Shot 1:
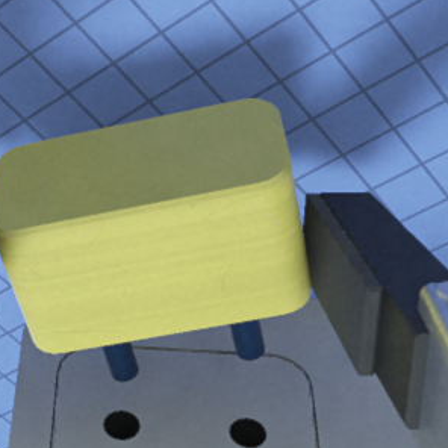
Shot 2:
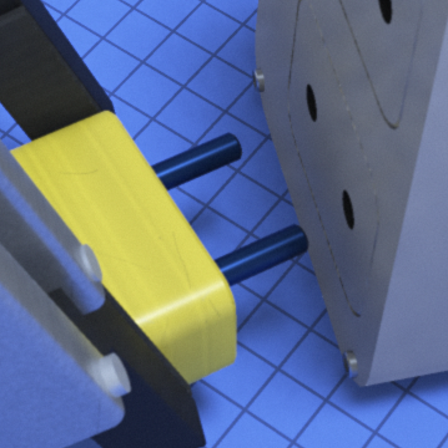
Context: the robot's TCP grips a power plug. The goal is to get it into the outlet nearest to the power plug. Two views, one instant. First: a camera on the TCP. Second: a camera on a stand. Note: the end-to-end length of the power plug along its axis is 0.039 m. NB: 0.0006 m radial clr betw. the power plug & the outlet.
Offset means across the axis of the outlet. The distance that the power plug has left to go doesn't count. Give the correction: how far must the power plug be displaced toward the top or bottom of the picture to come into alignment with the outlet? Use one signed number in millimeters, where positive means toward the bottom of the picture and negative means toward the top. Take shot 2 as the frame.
-3 mm
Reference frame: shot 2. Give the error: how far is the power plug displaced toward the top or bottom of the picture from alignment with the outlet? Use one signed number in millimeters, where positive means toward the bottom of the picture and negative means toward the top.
+3 mm
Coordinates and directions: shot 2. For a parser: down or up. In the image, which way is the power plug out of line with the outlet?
down
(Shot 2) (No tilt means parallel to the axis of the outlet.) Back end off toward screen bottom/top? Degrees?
Toward screen bottom, 13°
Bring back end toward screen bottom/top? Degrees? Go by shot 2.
Toward screen top, 13°
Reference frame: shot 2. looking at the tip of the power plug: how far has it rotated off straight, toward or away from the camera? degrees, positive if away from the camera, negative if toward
+7°
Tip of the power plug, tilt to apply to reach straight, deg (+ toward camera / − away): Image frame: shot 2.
7°
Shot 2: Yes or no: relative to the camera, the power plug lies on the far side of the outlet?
Yes
